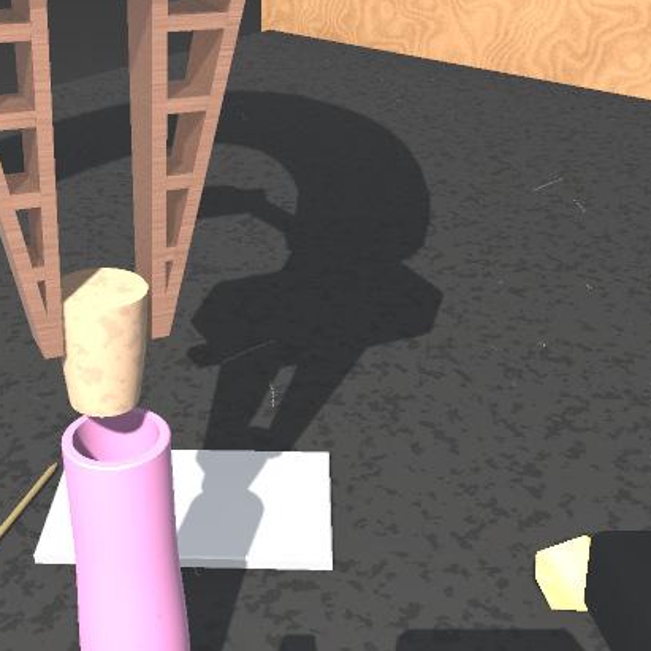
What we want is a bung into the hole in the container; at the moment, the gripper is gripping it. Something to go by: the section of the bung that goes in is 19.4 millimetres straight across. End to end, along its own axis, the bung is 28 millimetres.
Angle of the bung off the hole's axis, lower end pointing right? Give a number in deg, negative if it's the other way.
-3
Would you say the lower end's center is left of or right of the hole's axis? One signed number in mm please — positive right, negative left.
-1.7
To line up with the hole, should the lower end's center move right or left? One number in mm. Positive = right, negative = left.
+1.7
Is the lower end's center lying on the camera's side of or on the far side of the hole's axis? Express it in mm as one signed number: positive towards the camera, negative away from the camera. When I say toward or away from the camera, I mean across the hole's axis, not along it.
-5.7
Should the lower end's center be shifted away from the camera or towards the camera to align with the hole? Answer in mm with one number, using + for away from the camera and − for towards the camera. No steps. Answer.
-5.7
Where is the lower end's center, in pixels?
x=104, y=397
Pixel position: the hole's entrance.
x=116, y=435
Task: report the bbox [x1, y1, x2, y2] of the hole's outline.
[71, 411, 159, 461]
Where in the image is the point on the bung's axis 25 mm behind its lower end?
x=101, y=300
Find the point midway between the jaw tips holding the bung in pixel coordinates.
x=101, y=336
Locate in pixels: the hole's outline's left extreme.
x=71, y=440
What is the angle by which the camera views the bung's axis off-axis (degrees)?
58°
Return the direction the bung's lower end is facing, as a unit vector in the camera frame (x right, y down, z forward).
[-0.03, 0.89, 0.45]
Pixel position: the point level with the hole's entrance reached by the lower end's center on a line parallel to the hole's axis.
x=107, y=422
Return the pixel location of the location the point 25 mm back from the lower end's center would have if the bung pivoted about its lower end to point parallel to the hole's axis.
x=95, y=301
